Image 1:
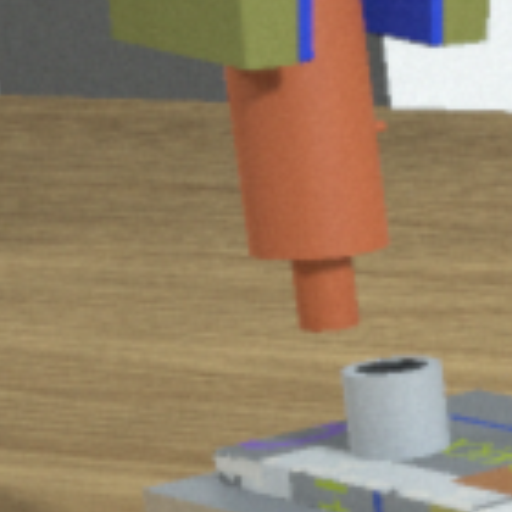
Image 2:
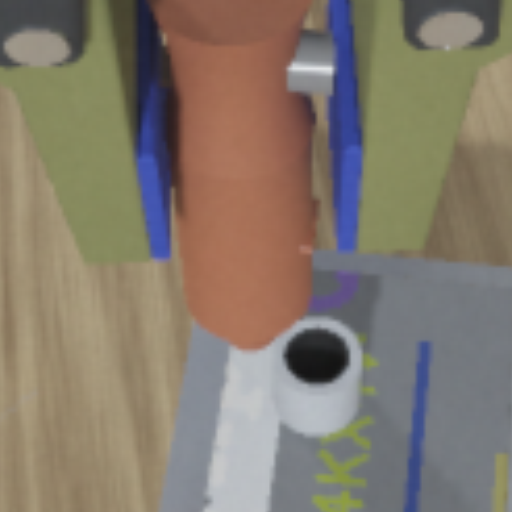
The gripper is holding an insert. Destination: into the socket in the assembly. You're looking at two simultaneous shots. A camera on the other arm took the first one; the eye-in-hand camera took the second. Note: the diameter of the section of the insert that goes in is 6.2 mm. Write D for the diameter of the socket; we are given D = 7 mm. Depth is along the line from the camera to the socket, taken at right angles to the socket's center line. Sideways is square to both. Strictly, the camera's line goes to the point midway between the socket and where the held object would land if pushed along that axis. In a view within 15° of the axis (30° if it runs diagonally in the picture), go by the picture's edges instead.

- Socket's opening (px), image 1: (391, 366)
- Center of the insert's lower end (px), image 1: (329, 326)
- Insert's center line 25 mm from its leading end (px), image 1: (301, 98)
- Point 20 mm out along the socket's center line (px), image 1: (370, 191)
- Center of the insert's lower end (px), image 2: (250, 329)
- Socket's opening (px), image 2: (317, 355)
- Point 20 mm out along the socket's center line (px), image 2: (318, 259)
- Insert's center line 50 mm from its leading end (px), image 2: (233, 29)
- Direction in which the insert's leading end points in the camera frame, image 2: [0.02, 0.58, 0.81]
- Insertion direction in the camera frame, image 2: [0.01, 0.58, 0.81]
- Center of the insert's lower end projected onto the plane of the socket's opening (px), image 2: (252, 357)
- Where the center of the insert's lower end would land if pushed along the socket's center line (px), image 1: (336, 380)
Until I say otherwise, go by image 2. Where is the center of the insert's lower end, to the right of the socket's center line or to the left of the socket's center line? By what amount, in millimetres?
Left, 8 mm
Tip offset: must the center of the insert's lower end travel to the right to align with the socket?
Yes
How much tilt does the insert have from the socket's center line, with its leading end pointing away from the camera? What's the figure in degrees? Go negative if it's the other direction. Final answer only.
-0.1
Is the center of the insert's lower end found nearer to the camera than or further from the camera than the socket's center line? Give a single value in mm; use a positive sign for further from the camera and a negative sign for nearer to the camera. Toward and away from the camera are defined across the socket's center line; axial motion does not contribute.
0
